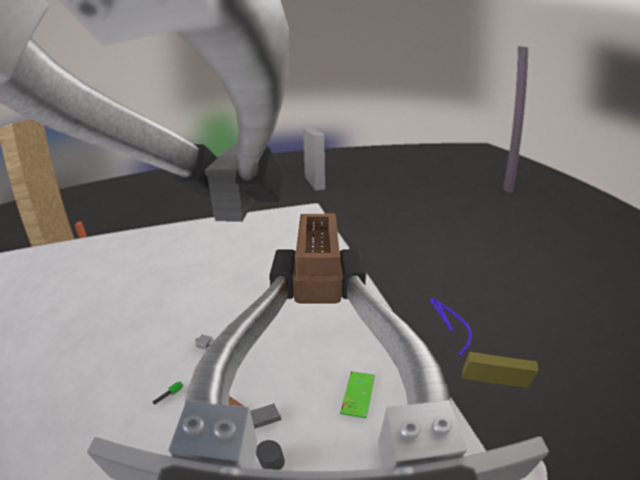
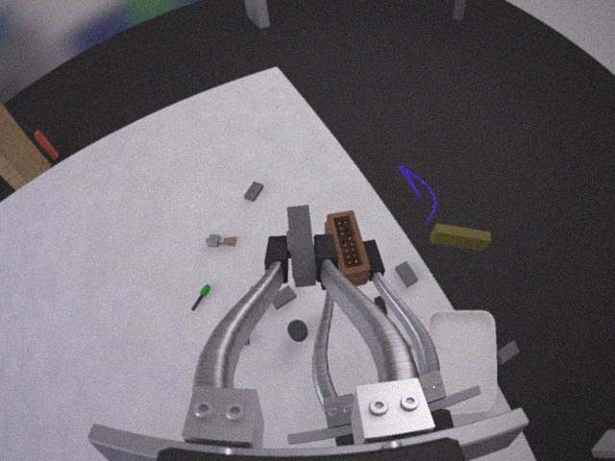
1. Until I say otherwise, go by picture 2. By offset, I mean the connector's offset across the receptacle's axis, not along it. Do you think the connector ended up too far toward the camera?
Yes
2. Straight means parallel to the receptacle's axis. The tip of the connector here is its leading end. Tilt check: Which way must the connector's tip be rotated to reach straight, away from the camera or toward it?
The tip must be rotated 3° toward the camera.
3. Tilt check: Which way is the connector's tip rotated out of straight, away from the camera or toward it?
The tip is rotated 3° away from the camera.
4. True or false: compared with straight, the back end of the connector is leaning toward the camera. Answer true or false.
true
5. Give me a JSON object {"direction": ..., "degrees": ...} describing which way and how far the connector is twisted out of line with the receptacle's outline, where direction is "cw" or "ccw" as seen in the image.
{"direction": "cw", "degrees": 4}
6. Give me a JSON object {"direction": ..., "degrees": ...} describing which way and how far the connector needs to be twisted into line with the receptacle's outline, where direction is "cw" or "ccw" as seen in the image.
{"direction": "ccw", "degrees": 4}
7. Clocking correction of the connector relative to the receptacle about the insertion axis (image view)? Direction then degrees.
CCW 4 deg
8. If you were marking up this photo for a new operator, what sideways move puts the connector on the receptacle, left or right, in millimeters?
Right, 26 mm
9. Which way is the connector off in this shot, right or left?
It's off to the left.
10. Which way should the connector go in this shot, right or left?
It should go right.
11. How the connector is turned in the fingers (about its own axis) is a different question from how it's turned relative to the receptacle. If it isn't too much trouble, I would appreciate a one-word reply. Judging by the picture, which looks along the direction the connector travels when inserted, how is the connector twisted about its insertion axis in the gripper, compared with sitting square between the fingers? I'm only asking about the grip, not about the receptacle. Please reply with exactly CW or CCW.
CCW
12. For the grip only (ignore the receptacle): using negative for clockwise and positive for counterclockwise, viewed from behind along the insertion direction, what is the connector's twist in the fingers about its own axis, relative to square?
3°
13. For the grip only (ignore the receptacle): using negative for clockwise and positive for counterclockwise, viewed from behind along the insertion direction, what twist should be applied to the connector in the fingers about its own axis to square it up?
-3°
